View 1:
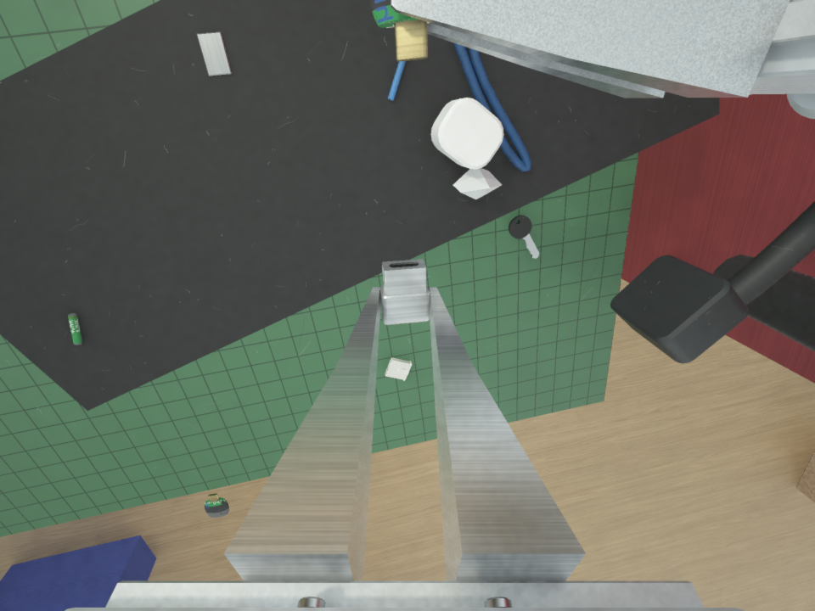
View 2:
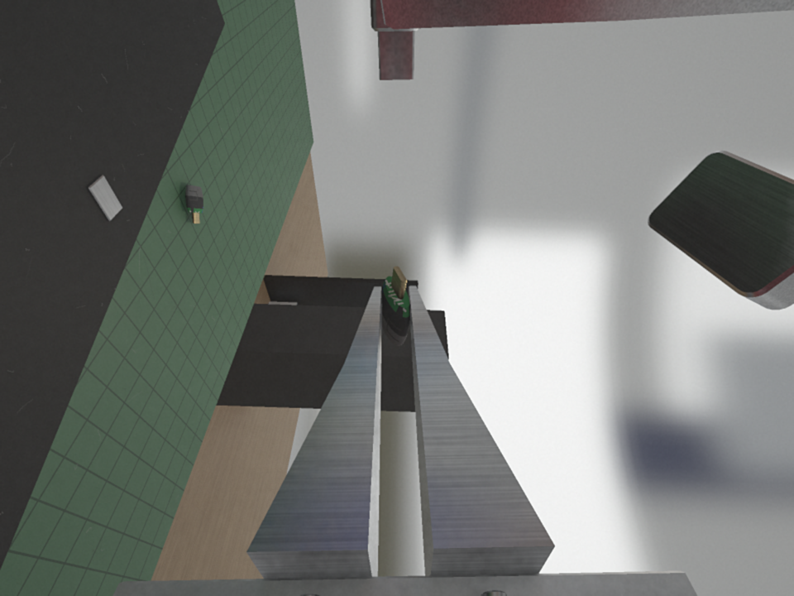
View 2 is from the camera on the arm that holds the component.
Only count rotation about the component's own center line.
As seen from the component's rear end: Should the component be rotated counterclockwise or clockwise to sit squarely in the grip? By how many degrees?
Counterclockwise, 20.6°
